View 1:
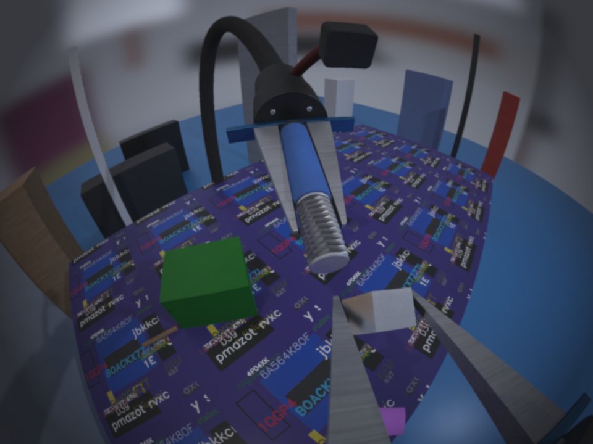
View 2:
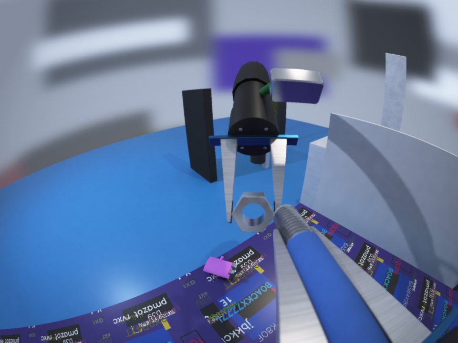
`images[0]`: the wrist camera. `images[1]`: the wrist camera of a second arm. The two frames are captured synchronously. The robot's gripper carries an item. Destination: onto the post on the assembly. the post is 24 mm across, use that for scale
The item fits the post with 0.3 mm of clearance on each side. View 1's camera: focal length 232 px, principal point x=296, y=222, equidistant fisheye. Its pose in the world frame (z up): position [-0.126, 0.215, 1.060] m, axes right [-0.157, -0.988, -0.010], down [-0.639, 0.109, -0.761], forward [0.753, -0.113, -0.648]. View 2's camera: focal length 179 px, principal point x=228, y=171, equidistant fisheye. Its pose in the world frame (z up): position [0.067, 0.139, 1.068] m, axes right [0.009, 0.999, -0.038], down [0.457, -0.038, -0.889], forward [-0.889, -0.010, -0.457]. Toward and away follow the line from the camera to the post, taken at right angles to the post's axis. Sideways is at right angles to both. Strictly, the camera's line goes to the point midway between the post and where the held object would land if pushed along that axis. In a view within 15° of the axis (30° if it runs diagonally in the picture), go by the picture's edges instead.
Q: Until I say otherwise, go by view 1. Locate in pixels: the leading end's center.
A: x=379, y=296

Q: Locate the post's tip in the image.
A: x=329, y=265

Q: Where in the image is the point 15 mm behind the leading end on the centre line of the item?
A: x=381, y=322

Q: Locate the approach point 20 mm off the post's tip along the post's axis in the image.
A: x=337, y=299

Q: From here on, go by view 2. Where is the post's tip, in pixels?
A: x=285, y=215

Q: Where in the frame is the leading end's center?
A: x=253, y=215

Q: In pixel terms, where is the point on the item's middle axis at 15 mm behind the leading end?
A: x=253, y=210

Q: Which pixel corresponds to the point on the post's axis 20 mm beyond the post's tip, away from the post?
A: x=279, y=206

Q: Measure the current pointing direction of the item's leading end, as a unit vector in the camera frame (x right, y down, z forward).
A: [-0.14, 0.12, -0.98]

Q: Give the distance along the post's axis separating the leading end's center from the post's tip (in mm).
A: 21 mm

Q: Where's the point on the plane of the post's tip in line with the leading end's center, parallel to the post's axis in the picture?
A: x=256, y=226

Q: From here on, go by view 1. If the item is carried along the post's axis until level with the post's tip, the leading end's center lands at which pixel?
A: x=368, y=264

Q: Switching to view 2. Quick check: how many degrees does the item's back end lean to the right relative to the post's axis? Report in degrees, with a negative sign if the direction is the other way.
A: +4

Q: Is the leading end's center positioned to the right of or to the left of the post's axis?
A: Left

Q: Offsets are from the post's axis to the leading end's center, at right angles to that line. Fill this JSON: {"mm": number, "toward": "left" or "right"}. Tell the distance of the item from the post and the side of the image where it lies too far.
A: {"mm": 28, "toward": "left"}

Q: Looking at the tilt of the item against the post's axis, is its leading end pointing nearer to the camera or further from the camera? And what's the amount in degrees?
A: Nearer, 10°

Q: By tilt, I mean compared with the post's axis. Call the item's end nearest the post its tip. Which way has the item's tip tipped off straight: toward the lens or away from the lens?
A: Toward the lens, by 10°.

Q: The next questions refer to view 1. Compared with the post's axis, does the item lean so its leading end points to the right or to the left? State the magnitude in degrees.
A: Right, 10°
